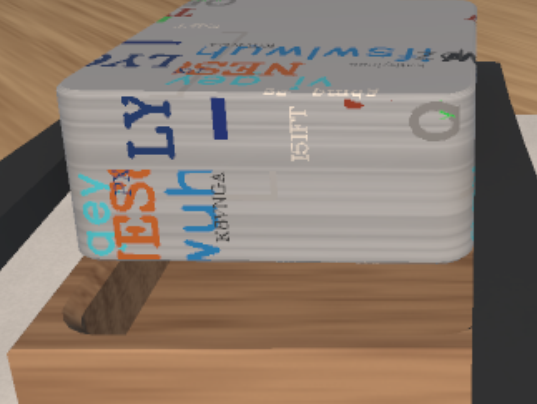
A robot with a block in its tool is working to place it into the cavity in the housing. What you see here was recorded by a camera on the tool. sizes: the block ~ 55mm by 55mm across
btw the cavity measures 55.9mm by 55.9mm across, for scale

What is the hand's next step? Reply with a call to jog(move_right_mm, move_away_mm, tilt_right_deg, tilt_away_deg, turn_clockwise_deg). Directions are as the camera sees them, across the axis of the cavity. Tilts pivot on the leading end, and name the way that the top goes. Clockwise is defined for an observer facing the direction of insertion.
jog(-0.4, -1.9, -1, -4, -1)
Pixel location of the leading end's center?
[312, 174]
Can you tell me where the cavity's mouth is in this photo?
[312, 211]
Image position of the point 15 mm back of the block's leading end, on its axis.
[308, 90]
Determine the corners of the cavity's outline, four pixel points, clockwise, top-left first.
[200, 136], [475, 137], [479, 324], [64, 324]
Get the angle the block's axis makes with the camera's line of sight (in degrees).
65°
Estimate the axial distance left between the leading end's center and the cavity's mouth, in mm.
6 mm
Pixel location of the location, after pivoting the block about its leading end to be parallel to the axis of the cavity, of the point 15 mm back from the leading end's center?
[307, 92]
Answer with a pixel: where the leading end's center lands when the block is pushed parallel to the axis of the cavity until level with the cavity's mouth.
[314, 205]
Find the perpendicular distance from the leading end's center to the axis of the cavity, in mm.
2 mm
